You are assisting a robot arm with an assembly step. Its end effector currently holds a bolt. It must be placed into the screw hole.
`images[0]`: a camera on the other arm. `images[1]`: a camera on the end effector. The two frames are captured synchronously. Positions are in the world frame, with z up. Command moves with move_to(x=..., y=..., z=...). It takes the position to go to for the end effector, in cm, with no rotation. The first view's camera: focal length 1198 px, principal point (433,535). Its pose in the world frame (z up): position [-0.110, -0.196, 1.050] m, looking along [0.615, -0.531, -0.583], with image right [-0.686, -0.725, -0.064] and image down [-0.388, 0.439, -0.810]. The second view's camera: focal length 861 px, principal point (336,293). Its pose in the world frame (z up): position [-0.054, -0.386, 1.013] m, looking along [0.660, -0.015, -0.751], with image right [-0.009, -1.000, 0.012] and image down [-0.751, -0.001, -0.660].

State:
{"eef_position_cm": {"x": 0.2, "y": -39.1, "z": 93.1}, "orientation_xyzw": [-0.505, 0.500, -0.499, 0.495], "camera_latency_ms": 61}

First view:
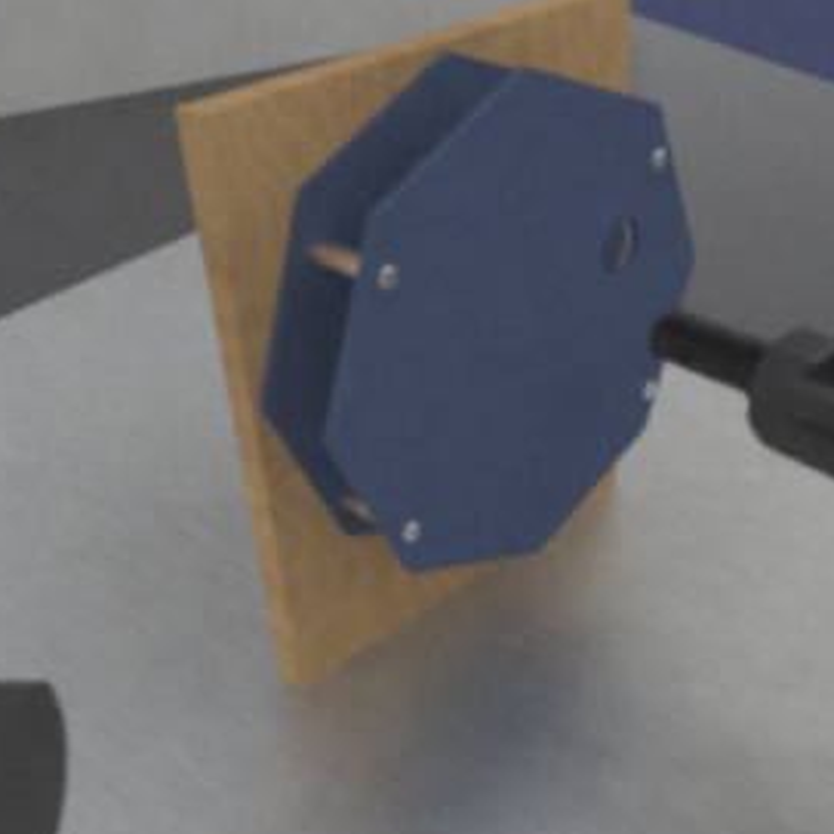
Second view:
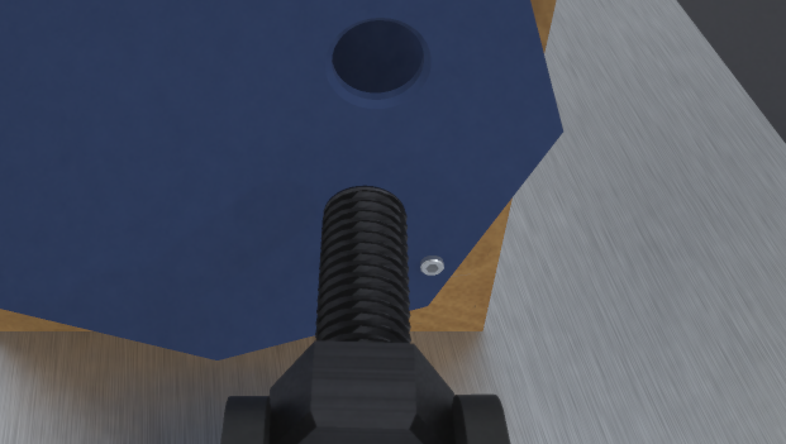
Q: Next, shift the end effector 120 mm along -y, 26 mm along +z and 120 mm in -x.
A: move_to(x=-11.8, y=-51.1, z=95.7)
